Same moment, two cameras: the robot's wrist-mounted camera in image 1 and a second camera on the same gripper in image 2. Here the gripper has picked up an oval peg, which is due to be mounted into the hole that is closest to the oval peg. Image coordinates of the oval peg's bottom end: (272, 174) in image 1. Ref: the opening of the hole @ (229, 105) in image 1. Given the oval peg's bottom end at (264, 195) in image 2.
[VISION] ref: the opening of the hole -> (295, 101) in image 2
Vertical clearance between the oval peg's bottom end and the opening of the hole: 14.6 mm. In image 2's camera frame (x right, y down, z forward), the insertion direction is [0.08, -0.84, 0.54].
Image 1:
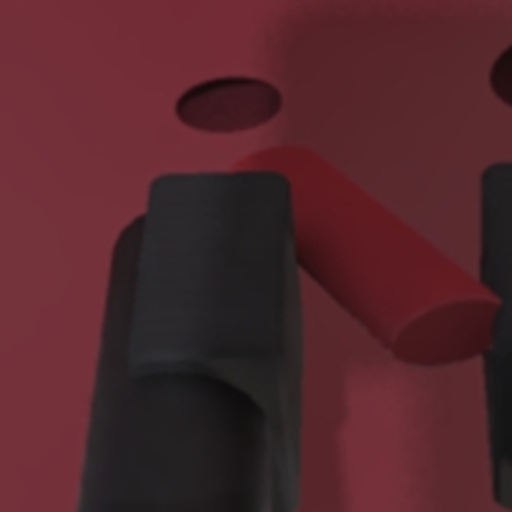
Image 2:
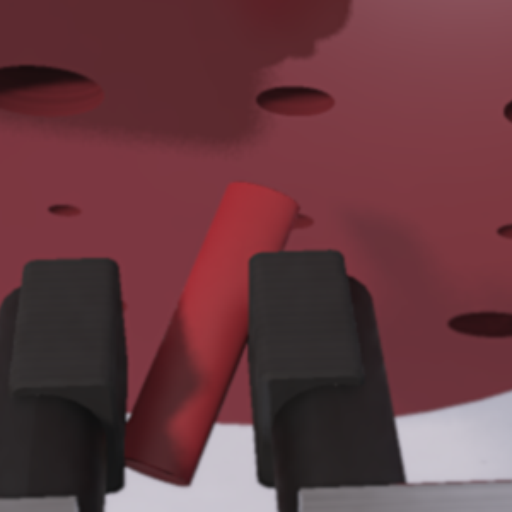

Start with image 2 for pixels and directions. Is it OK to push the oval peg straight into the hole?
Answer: Not yet. Tilt the oval peg's tail end 16° right and 8° closer to the camera, pivoting on its leading end. Move the oval peg 3.0 mm right. Then push it straight in.

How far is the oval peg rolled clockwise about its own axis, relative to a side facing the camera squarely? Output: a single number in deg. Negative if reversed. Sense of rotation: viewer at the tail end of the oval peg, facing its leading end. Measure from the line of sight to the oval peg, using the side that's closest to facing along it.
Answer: -11
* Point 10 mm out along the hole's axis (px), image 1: (234, 154)
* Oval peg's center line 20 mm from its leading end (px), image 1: (364, 254)
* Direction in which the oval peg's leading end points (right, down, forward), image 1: [-0.40, -0.32, 0.86]
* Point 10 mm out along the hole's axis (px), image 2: (291, 165)
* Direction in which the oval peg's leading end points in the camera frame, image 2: [0.36, -0.85, 0.38]
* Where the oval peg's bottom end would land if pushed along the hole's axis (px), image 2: (271, 101)
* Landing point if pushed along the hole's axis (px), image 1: (262, 100)

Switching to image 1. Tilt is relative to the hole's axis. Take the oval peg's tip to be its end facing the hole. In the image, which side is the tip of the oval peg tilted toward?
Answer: Left

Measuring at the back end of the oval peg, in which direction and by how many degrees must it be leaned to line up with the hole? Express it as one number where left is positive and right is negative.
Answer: +17°
